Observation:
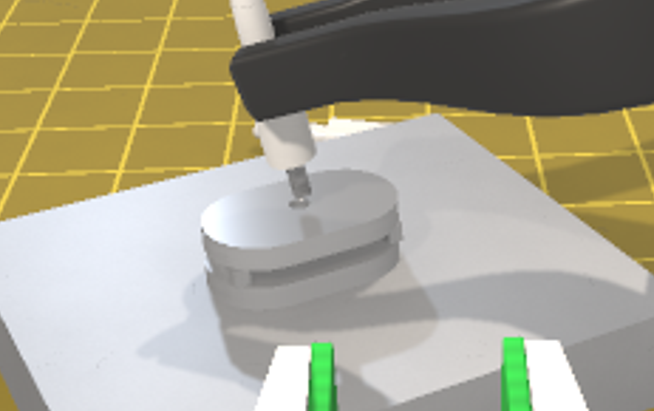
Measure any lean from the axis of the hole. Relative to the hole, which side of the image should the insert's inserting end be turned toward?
Left
